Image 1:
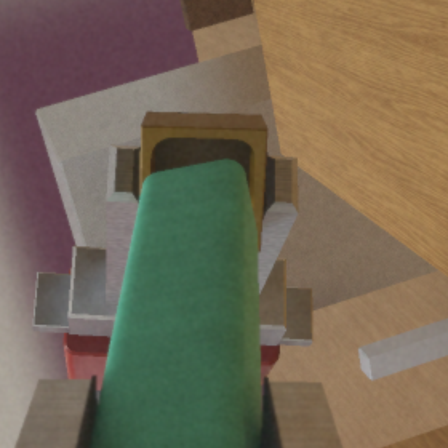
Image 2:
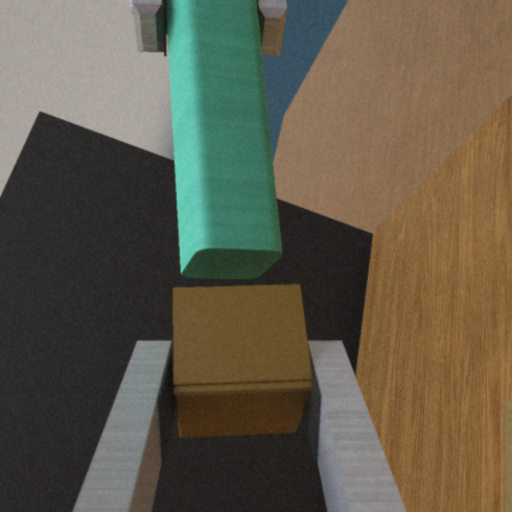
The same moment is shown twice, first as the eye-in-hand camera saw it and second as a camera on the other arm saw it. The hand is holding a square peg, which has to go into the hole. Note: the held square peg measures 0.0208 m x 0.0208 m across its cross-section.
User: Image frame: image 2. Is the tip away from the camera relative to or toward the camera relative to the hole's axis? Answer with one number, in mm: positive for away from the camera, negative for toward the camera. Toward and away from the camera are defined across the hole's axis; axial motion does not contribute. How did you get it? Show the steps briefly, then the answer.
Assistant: Tip at [230, 264], hole at [234, 315]
Gap along the axis ≈ 12.9 mm
Pushed straight in, it lands at [233, 312]
Its miss has a component of 3.8 px toward the camera
Scale that way ≈ 2.14 px/mm
Offset = 3.8 / 2.14 = 1.8 mm
Answer: -1.8
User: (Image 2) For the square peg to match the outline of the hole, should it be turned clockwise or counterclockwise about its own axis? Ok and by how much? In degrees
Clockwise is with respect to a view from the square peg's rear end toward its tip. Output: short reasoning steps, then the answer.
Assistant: Across its tip, its midline runs from [187, 263] to [271, 266]
Matched to the hole, that would run from [186, 267] to [273, 262]
So it's rolled about 14° counterclockwise
Answer: 14 degrees clockwise
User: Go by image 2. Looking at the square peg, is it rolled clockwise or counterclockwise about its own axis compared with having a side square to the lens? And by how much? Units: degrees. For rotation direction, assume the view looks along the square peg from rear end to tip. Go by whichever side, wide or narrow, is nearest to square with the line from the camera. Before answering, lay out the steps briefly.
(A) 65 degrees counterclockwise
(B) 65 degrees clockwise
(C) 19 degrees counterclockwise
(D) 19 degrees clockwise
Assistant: Across its tip, its midline runs from [187, 263] to [271, 266]
Square to the camera, that would run from [186, 268] to [274, 261]
So it's rolled about 19° counterclockwise
Answer: C
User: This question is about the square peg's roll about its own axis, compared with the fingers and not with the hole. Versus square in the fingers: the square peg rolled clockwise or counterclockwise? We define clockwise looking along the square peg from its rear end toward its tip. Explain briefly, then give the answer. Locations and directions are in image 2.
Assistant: Across its tip, its midline runs from [187, 263] to [271, 266]
Square in the fingers, that would run from [186, 267] to [273, 262]
So it's rolled about 14° counterclockwise
Answer: counterclockwise
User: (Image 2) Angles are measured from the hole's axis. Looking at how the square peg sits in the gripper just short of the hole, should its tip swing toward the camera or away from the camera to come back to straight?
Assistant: Its tip should swing 15° toward the camera.
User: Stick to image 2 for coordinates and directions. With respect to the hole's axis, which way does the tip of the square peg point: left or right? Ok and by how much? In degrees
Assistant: 1 degree right
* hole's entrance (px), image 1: [202, 190]
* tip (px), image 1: [200, 212]
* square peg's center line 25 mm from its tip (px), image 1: [195, 278]
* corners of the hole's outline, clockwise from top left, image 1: [151, 136], [256, 139], [251, 242], [149, 239]
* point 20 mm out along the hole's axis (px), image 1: [202, 212]
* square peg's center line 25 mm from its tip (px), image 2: [222, 169]
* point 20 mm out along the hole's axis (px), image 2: [229, 244]
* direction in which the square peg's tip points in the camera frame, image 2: [0.08, 0.97, -0.25]
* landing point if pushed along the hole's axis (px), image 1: [200, 198]
